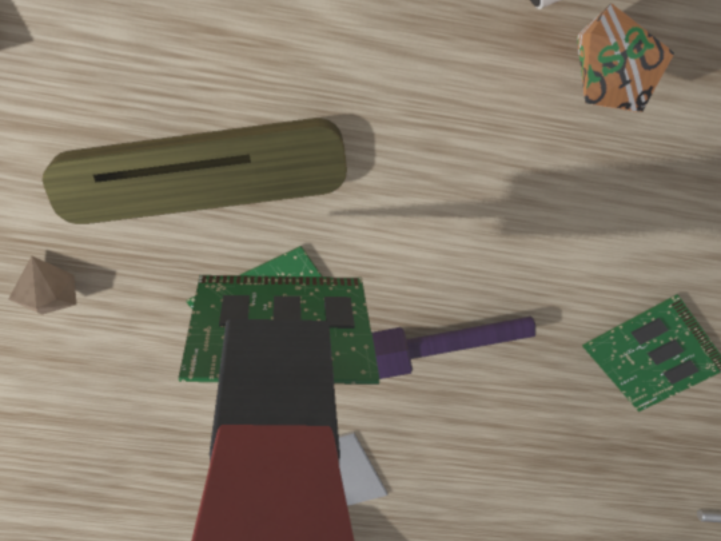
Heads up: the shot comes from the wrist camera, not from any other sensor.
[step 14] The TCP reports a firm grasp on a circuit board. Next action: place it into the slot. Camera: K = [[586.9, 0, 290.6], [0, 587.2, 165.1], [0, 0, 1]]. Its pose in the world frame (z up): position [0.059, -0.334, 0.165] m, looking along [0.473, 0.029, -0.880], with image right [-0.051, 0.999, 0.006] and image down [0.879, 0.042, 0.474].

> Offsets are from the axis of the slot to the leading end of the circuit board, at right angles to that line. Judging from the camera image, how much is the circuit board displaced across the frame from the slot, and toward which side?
37.5 mm toward the right

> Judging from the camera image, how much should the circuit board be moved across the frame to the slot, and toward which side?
37.5 mm toward the left

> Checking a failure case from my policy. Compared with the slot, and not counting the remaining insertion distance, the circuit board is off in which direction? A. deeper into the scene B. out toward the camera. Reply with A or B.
A

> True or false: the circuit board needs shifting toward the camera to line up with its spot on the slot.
True
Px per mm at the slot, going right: 3.3
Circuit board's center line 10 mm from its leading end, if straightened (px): [280, 300]

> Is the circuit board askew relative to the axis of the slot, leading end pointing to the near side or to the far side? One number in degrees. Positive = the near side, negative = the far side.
0
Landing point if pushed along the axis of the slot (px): [281, 235]
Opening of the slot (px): [171, 168]
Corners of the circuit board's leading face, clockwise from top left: [201, 274], [360, 276], [359, 281], [201, 278]
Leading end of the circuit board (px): [280, 277]

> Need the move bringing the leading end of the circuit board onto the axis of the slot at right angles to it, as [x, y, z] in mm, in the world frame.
[-23.1, -34.6, 0.0]
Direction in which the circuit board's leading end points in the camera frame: [-0.01, -0.47, 0.88]

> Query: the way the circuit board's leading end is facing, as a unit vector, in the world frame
[0.00, 0.00, -1.00]

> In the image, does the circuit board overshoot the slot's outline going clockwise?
Yes.

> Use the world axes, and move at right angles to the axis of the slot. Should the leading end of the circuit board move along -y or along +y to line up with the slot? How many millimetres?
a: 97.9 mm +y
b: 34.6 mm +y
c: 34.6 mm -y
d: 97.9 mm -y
c
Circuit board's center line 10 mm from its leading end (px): [280, 300]
